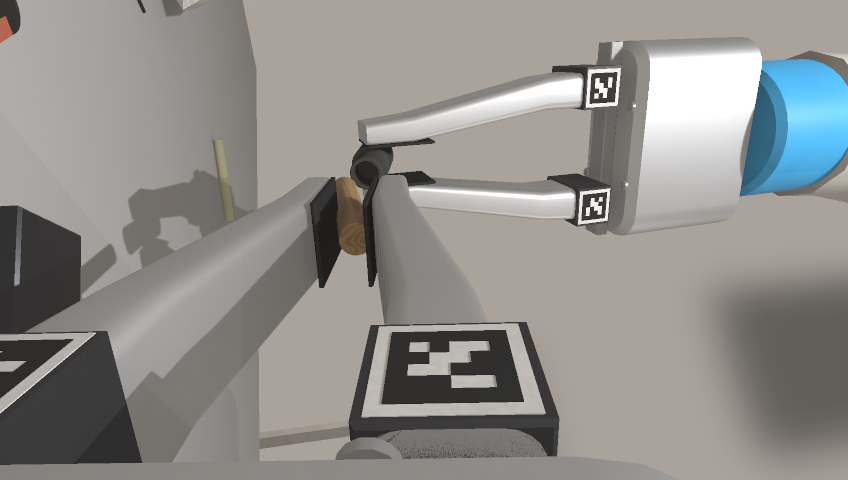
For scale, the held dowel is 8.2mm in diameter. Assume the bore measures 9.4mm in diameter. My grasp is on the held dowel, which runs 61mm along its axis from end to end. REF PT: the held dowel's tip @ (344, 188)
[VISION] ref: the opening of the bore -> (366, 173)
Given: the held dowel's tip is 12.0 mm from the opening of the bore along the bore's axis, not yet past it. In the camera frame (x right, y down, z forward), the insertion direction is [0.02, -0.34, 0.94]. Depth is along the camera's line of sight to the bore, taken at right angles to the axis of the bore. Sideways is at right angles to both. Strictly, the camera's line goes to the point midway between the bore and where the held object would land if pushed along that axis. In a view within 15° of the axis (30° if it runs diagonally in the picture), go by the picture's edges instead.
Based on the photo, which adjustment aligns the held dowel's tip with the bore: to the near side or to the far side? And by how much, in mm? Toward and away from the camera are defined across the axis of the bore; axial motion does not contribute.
Near side, 5.5 mm
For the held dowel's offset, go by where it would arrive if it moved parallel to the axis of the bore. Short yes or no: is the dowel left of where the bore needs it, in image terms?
Yes
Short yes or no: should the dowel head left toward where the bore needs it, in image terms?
No
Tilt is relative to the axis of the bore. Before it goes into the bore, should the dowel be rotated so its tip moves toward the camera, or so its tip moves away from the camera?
It should be rotated so its tip moves toward the camera.
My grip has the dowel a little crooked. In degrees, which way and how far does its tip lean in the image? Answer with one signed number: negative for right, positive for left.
9°
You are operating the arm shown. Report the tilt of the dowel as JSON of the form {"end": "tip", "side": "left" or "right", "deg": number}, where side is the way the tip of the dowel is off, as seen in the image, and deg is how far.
{"end": "tip", "side": "left", "deg": 9}
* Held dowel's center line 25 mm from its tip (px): (348, 204)
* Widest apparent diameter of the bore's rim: 26 px
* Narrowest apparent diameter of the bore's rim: 24 px
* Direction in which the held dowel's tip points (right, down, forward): [-0.19, -0.29, 0.94]
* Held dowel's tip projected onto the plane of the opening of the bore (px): (349, 180)
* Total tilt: 12°
